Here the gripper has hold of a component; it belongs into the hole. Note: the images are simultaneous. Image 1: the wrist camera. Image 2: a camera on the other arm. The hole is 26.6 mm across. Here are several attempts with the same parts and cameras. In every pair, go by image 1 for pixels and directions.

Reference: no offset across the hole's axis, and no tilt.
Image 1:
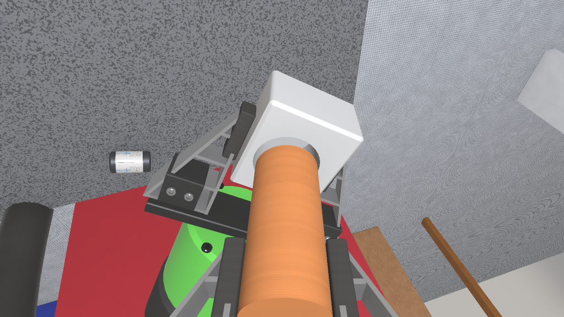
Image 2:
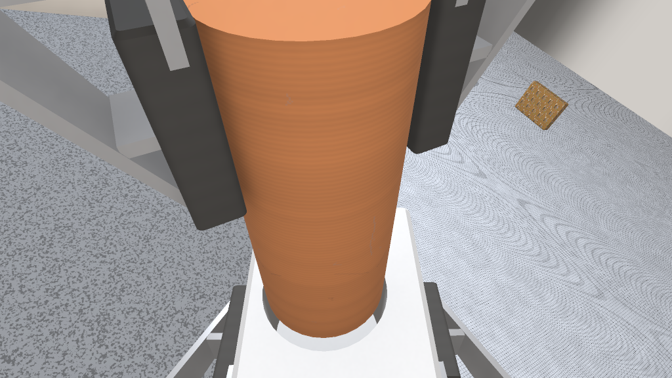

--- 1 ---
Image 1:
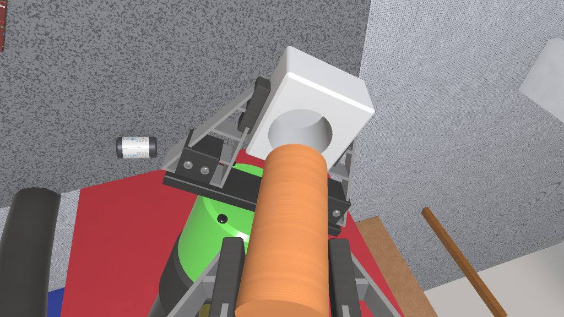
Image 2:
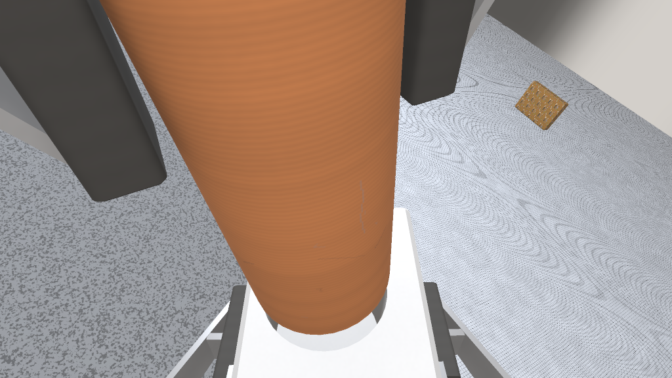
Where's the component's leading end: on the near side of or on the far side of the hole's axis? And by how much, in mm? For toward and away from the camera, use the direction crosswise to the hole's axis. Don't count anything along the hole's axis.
Far side, 3.5 mm
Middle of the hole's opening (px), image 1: (300,136)
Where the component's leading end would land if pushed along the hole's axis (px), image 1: (295,143)
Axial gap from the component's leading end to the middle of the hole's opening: 15.3 mm

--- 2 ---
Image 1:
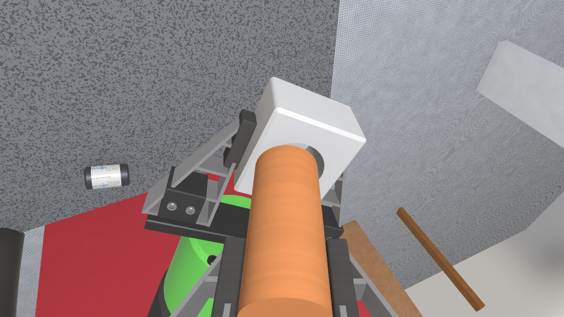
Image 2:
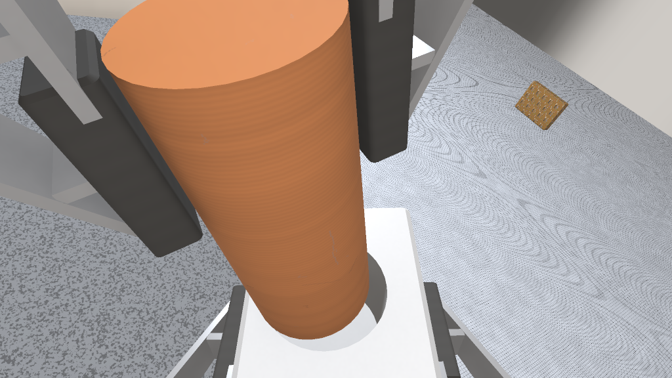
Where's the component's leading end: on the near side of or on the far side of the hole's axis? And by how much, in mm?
Near side, 2.0 mm
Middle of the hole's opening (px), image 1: (291,169)
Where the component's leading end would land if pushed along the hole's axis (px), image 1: (285,166)
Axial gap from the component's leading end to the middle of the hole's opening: 1.7 mm

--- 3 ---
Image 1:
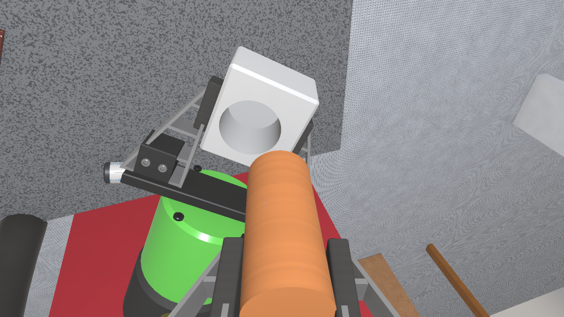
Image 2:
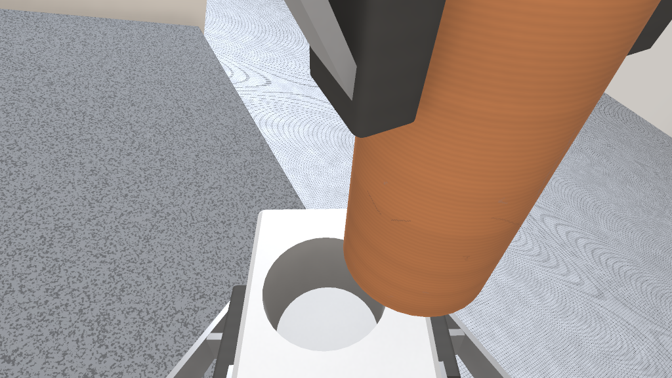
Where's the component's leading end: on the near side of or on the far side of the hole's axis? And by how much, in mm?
Far side, 8.3 mm
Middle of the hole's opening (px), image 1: (250,129)
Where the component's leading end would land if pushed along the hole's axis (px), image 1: (279,148)
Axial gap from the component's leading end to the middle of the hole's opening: 19.4 mm
